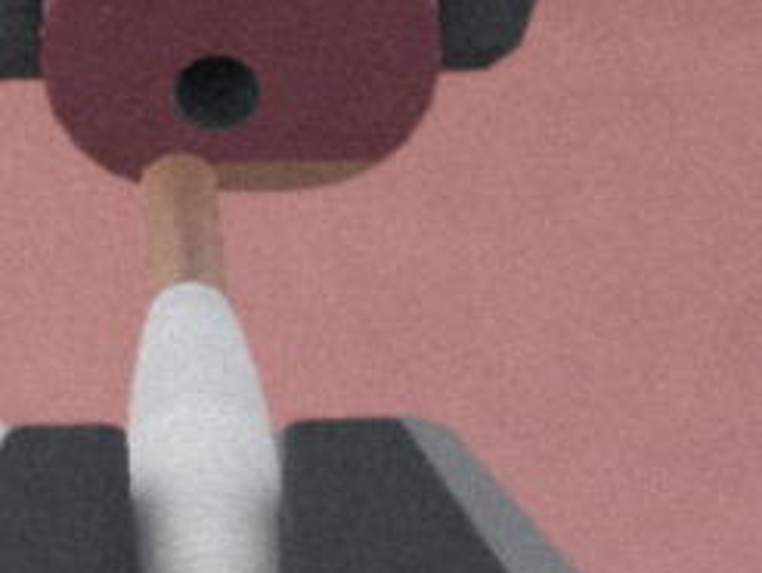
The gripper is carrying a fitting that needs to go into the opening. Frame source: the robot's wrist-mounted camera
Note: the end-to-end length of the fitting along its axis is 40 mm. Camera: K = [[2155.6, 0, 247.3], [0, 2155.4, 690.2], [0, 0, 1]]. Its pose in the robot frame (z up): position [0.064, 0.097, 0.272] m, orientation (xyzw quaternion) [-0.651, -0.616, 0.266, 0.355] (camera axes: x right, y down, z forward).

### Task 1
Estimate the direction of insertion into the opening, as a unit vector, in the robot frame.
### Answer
[-0.98, 0.05, 0.18]

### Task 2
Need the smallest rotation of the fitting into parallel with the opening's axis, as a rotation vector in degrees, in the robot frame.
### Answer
[0, 0, -2]

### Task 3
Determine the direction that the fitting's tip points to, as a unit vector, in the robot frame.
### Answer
[-0.98, 0.01, 0.18]

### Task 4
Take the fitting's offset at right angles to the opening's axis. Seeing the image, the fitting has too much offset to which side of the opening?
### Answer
The left

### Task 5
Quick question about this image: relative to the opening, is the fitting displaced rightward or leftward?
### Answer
It's displaced leftward.

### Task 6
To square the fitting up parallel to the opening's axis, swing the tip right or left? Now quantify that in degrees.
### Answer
Right, 2 degrees

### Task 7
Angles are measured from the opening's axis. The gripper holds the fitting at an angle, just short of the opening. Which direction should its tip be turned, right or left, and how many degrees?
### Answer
Right, 2 degrees

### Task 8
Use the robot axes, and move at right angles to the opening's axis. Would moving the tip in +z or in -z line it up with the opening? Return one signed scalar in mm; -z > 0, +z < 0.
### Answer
-0.3
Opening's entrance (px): (217,93)
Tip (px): (178,184)
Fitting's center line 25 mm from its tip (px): (206,514)
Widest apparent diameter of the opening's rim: 82 px
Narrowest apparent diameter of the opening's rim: 71 px
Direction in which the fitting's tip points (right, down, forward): [-0.07, -0.75, 0.66]
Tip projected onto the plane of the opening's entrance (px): (177,95)
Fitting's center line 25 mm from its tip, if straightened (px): (183,514)
